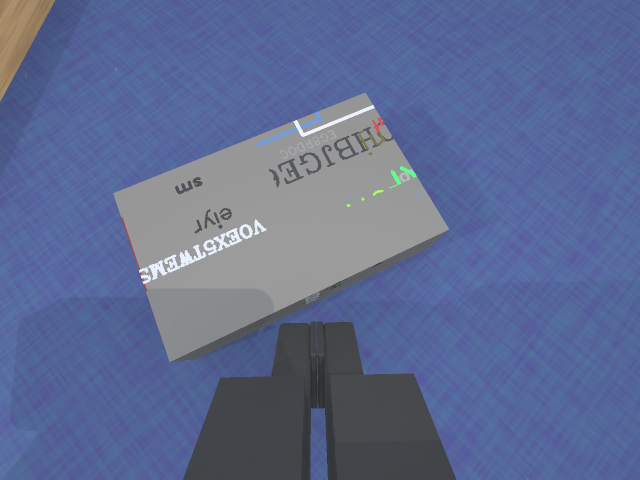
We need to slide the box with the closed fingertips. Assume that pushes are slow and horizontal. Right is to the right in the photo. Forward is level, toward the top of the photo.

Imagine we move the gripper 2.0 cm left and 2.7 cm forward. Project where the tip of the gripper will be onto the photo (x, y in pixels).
[263, 268]

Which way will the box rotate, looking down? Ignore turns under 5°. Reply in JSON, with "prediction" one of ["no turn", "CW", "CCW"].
{"prediction": "CW"}
